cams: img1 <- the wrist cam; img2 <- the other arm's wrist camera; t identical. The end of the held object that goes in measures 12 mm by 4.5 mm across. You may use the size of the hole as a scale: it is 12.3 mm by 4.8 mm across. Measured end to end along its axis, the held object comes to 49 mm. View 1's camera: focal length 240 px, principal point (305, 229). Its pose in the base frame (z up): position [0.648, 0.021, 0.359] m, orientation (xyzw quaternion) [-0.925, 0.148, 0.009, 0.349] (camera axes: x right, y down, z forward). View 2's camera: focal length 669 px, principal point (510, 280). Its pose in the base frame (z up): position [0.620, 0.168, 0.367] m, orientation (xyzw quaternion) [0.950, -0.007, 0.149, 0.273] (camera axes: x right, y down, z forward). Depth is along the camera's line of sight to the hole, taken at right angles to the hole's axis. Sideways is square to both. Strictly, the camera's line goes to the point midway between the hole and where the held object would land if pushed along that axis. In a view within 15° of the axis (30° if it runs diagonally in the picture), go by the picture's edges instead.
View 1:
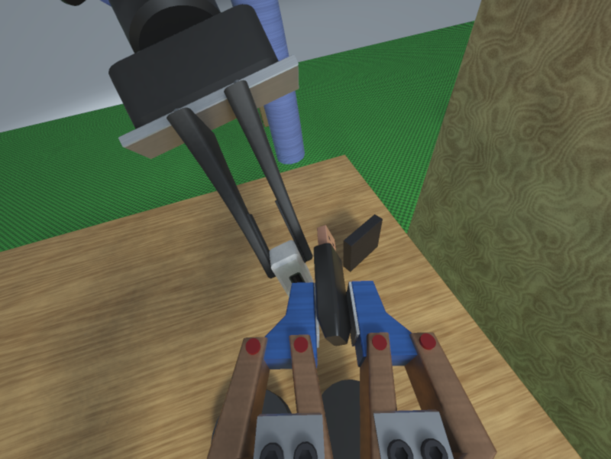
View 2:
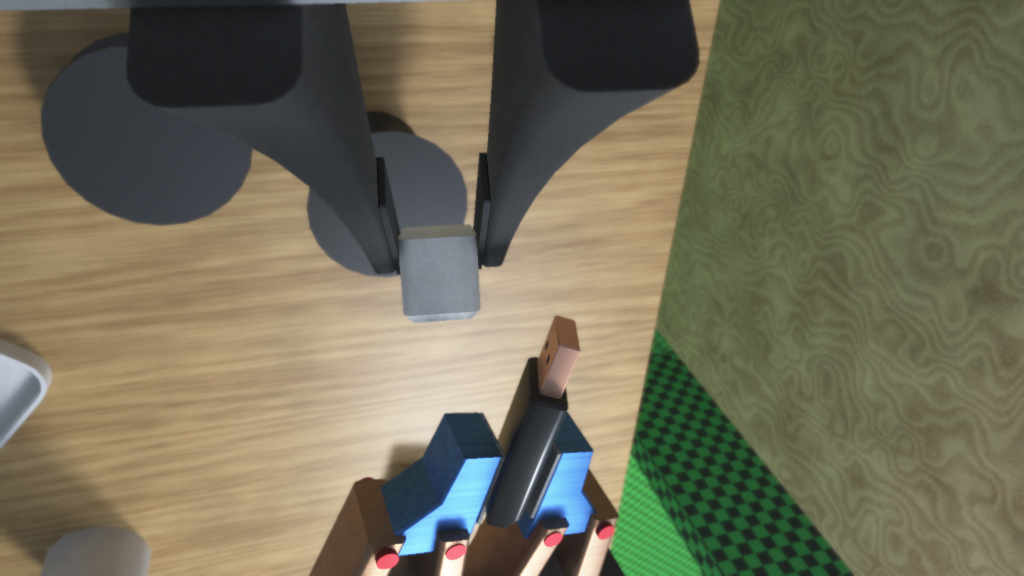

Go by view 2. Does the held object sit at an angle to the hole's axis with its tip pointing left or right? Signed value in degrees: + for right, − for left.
19
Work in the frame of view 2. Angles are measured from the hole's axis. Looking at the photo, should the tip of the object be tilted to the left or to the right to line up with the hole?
To the left.
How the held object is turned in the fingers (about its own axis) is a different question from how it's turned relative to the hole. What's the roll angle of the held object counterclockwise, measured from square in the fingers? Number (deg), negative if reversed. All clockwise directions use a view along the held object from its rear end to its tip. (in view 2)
23
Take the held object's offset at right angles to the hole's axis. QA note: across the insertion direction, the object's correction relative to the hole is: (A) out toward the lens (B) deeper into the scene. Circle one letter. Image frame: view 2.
B
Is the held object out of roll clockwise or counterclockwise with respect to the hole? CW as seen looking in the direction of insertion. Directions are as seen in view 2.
counterclockwise
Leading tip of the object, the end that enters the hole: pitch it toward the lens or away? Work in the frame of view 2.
Away
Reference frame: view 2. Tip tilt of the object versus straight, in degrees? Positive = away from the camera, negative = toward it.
-16°
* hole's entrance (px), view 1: (299, 283)
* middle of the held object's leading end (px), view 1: (325, 233)
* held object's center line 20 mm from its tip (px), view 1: (329, 269)
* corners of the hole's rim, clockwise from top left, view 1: (290, 277), (298, 273), (307, 289), (299, 293)
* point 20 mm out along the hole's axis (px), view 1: (307, 310)
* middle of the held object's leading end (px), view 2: (567, 331)
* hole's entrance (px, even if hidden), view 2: (446, 305)
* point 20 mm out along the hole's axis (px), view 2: (452, 390)
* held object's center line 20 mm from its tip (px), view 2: (535, 410)
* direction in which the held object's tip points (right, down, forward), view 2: [0.30, -0.86, -0.42]
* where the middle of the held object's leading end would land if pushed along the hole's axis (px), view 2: (567, 320)
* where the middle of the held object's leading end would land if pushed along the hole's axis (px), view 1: (324, 231)
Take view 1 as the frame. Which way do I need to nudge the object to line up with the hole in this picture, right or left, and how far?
Left, 22.2 mm
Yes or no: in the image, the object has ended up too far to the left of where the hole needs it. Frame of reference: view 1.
No
